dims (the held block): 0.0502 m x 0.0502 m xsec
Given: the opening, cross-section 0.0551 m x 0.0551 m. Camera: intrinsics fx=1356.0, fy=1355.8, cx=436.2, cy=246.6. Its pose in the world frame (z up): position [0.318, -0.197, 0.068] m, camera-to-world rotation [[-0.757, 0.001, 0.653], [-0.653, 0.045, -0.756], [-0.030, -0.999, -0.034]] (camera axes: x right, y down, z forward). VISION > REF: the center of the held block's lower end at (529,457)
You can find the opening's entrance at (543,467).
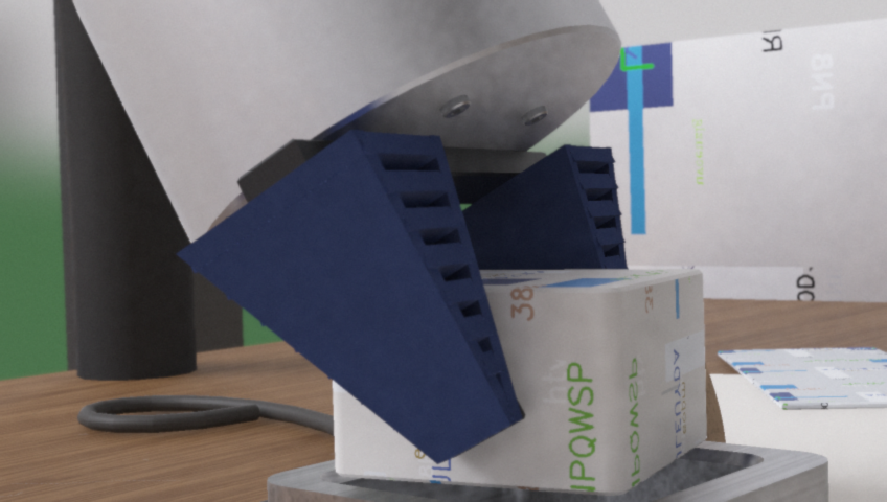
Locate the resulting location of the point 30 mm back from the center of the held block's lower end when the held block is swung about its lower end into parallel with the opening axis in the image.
(524,283)
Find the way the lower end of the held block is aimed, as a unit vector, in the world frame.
[0.00, 0.00, -1.00]
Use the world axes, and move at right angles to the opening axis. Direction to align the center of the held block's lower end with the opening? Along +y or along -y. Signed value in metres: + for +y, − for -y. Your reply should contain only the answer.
-0.003
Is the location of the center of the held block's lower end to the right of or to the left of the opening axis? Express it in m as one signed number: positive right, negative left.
-0.002
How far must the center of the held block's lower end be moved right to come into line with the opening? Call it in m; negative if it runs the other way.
0.002
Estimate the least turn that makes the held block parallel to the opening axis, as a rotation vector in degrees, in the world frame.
[0, 0, 0]
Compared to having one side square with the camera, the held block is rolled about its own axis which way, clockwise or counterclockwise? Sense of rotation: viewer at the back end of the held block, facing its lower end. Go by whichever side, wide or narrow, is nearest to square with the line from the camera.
Clockwise
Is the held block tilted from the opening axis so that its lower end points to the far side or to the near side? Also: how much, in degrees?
0°
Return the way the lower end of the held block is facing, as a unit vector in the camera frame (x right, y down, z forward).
[0.03, 1.00, 0.03]
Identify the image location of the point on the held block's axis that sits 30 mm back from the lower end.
(524,283)
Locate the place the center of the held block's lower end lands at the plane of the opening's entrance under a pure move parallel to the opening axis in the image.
(529,469)
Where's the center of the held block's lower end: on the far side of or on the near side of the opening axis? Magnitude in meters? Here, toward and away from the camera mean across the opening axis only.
Near side, 0.002 m
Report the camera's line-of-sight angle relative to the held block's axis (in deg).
79°
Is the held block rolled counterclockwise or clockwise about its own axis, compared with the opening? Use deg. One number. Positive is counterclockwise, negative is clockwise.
15
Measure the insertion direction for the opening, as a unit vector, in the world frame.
[0.00, 0.00, -1.00]
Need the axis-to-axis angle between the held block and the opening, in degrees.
0°
